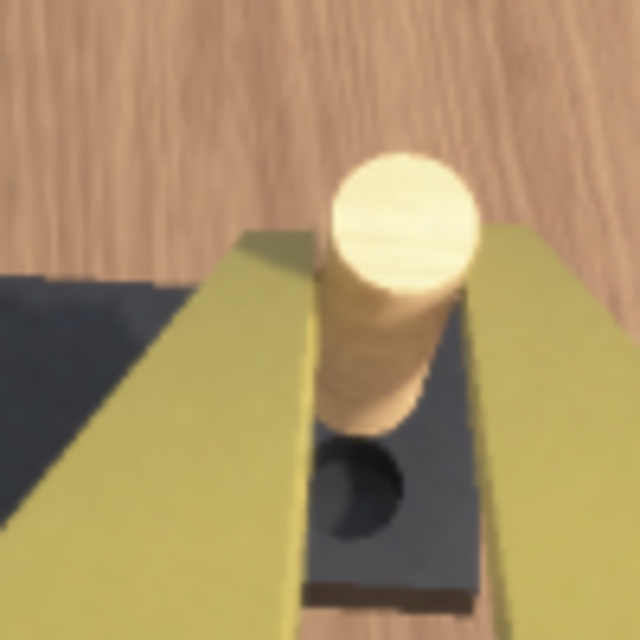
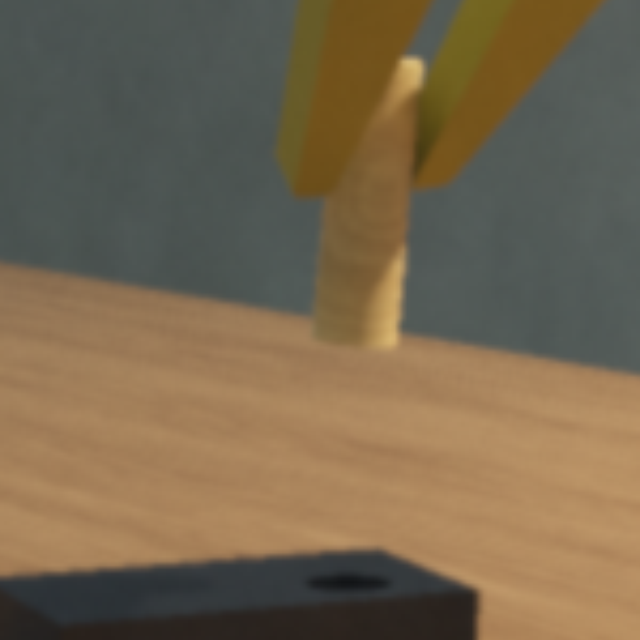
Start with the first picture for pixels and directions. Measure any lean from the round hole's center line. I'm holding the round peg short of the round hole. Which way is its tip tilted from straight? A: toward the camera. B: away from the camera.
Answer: B
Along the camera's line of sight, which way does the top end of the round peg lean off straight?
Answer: Toward the camera
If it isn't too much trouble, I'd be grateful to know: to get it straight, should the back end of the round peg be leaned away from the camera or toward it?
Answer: Away
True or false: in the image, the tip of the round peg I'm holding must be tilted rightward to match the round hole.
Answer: True
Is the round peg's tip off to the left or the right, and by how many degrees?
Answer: The left, 4°
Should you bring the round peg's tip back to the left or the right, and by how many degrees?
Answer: The right, 4°
